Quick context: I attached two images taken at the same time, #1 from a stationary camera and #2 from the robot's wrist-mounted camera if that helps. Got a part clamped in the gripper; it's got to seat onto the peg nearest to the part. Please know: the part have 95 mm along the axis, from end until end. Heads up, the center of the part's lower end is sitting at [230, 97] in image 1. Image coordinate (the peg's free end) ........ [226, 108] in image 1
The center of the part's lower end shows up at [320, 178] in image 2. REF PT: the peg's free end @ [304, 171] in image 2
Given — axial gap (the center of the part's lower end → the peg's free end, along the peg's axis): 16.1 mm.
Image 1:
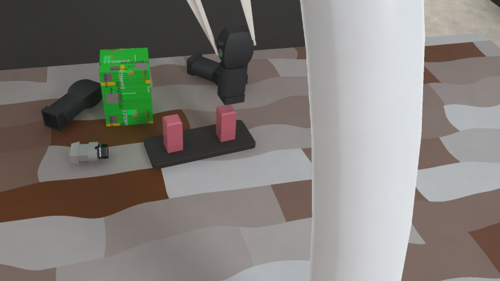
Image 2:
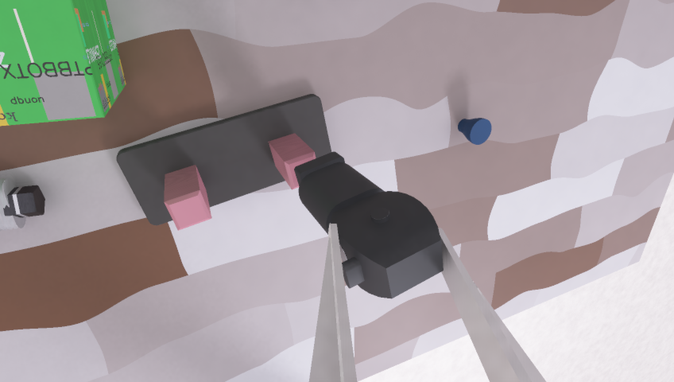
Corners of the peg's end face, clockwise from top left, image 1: [218, 106], [230, 104], [234, 111], [222, 113]
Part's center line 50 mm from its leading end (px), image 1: [233, 63]
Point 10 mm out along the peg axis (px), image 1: [226, 102]
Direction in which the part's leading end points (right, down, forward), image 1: [-0.10, 0.78, 0.62]
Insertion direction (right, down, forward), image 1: [-0.06, 0.77, 0.63]
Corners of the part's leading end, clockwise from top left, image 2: [293, 167], [335, 150], [345, 189], [305, 206]
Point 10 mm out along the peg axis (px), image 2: [309, 177]
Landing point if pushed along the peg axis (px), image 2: [311, 169]
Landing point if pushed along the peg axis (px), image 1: [230, 108]
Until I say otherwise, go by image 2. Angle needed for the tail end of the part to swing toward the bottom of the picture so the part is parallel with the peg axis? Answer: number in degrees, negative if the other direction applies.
0
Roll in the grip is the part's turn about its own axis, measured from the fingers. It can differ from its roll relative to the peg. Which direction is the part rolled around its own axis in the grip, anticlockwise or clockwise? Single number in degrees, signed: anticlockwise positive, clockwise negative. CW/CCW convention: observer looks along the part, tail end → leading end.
19
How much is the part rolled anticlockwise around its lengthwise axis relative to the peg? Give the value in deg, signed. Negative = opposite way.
2
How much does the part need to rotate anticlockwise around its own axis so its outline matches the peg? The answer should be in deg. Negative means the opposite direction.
-2
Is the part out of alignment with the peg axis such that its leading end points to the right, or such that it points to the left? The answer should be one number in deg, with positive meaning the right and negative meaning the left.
-2
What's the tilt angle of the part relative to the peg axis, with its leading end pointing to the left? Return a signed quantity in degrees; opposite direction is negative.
2
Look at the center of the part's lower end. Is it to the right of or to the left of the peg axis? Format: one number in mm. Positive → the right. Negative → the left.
5.0
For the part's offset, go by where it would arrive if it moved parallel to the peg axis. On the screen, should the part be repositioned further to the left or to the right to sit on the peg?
It should be repositioned further to the left.
